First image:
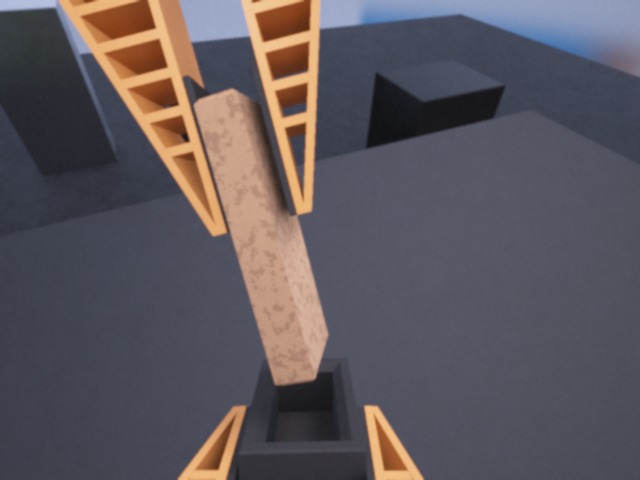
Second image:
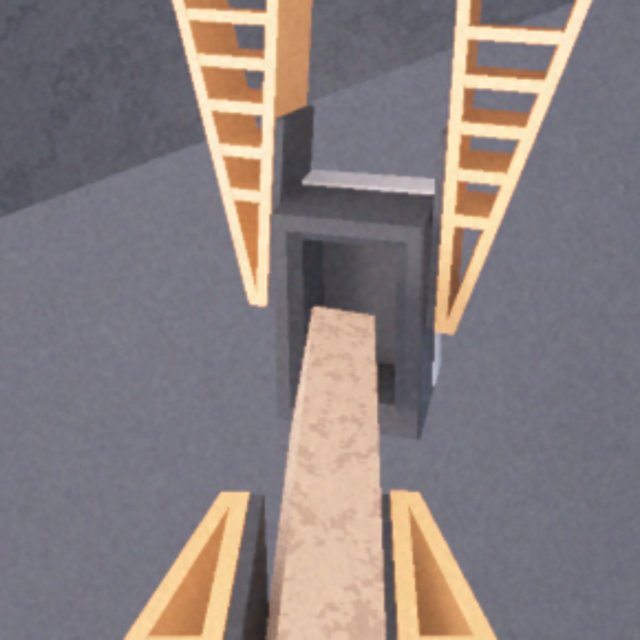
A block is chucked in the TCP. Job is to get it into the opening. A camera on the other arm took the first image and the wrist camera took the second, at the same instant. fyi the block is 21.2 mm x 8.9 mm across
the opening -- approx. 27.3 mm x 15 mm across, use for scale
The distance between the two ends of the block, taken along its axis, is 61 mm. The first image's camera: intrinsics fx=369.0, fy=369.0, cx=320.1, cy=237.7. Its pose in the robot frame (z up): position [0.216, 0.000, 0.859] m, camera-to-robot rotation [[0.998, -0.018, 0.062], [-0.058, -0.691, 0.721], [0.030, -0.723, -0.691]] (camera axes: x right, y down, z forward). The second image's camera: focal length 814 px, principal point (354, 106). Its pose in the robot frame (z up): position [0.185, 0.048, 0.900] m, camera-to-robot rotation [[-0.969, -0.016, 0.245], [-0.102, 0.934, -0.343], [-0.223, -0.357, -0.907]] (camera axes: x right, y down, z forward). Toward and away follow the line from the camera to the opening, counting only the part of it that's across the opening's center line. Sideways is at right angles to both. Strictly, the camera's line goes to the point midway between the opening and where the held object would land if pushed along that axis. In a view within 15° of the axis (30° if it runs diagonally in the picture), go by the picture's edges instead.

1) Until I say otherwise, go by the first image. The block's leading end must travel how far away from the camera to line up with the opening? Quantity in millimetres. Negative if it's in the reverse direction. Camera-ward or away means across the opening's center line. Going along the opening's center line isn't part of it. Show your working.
The first image: leading end at (305, 360), opening at (304, 394)
The second image: leading end at (331, 370), opening at (345, 329)
Let g be the gap along the axis, d the offset away from the first image's camera, and s the offset to the right in the first image
s ≈ 0.4 mm
In the first image it looks 7.5 mm out along the axis: 0.85 g + 0.53 d = 7.5
In the second image it looks 0.9 mm across the axis (right is positive): 0.44 d - 0.9 s = 0.9
Solving: g = 7.0 mm, d = 2.9 mm
So: -2.9

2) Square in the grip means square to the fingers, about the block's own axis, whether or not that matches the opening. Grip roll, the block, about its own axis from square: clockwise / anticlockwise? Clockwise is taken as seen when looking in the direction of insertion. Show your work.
Across its leading end, its midline runs from (291, 362) to (319, 358)
Square in the fingers, that would run from (291, 364) to (319, 357)
So it's rolled about 10° clockwise
So: Clockwise

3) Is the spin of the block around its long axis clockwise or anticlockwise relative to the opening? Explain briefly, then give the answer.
Across its leading end, its midline runs from (291, 362) to (319, 358)
Matched to the opening, that would run from (291, 364) to (319, 357)
So it's rolled about 10° clockwise
So: Clockwise

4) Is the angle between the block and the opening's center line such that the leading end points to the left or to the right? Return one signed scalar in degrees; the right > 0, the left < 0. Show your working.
Leading end at (305, 360)
50 mm back along its center line: (248, 153)
If it were straight, that would be at (302, 146)
The difference has a component of 54.1 px to the left
At about 4.59 px/mm, that's 54.1 / 4.59 = 11.8 mm
Its tail end leans asin(11.8 / 50) = 14° that way, so its leading end points to the right
So: 14

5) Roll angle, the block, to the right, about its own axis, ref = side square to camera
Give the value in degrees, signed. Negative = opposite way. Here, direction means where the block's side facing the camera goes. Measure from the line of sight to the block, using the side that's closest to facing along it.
-18

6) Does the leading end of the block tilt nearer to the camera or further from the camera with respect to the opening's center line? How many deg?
1° nearer
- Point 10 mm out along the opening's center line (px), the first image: (303, 354)
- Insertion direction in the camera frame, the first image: [0.01, 0.99, 0.16]
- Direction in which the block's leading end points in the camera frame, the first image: [0.24, 0.96, 0.14]
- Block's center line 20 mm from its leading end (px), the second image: (326, 461)
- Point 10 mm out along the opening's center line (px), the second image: (328, 363)
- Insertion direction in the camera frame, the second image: [0.24, -0.24, 0.94]
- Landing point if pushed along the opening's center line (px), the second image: (343, 346)
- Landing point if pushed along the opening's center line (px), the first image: (305, 387)

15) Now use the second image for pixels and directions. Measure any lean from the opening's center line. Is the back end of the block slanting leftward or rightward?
It slants rightward.

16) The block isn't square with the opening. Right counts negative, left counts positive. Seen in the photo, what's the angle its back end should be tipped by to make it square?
13°
